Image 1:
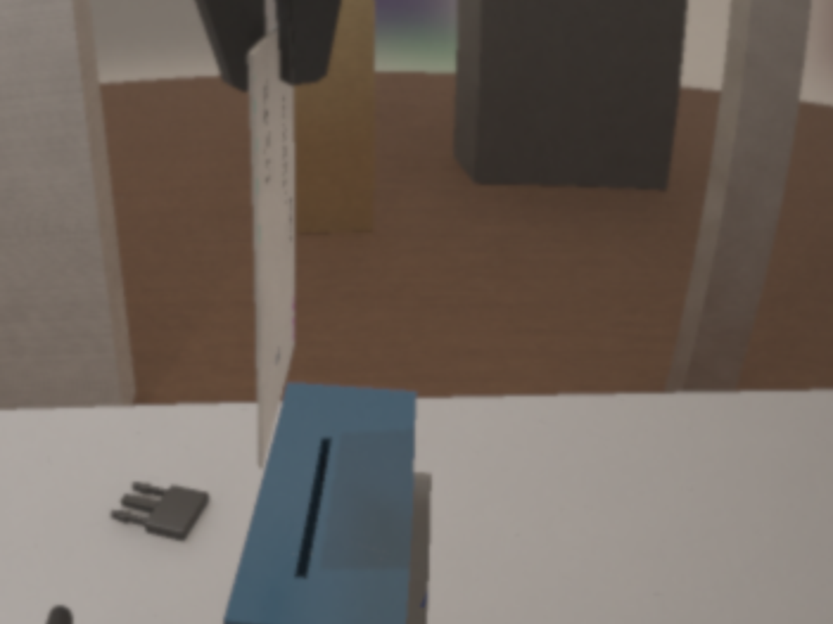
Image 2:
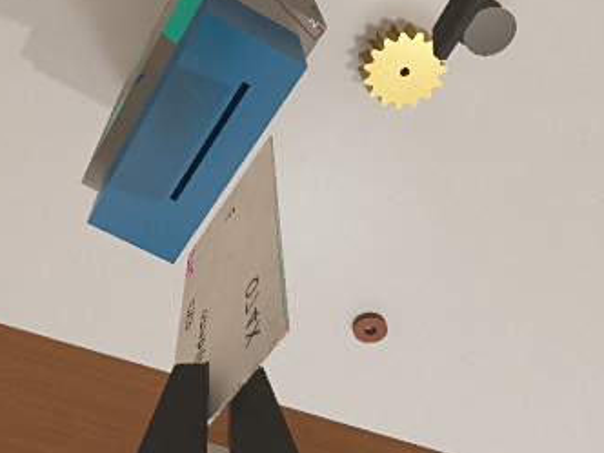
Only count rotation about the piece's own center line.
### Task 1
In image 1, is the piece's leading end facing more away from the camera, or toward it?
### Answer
Away

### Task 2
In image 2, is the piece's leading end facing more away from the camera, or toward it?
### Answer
Away

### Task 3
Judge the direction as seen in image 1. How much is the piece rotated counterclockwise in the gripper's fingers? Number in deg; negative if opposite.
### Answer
-29.3
